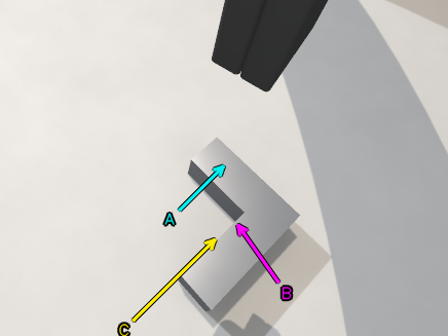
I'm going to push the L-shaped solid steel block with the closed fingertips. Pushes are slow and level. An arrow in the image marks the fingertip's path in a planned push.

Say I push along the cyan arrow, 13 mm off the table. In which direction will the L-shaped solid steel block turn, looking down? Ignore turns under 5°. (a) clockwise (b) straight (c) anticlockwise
a
